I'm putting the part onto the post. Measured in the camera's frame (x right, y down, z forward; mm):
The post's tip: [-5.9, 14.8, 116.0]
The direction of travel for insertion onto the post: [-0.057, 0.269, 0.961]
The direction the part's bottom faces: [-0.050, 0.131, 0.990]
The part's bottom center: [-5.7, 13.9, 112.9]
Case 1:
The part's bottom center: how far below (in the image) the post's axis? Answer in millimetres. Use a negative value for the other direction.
0
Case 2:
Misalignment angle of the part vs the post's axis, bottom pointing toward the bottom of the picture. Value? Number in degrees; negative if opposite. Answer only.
-8
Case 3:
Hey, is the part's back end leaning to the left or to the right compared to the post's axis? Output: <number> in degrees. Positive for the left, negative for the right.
0
